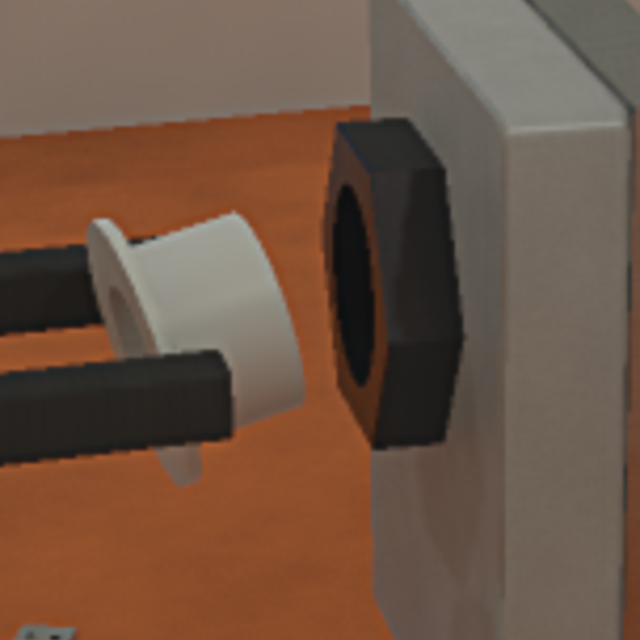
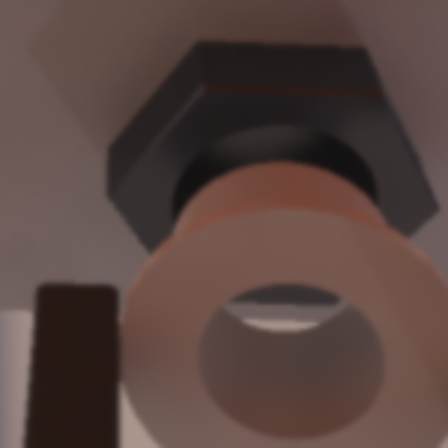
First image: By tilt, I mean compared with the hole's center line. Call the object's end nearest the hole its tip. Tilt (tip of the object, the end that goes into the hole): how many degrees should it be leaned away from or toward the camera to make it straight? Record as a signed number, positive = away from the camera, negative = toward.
-2°

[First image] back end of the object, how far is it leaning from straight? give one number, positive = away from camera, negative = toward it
-2°

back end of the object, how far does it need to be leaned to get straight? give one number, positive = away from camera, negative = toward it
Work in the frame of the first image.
+2°

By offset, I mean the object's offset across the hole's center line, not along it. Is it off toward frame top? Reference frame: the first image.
No

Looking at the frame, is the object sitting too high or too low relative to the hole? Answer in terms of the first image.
Too low

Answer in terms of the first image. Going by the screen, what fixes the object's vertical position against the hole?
Bring it higher

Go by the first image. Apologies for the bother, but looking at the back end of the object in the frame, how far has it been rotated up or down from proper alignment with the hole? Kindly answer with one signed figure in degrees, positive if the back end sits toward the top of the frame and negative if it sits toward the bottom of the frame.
-14°
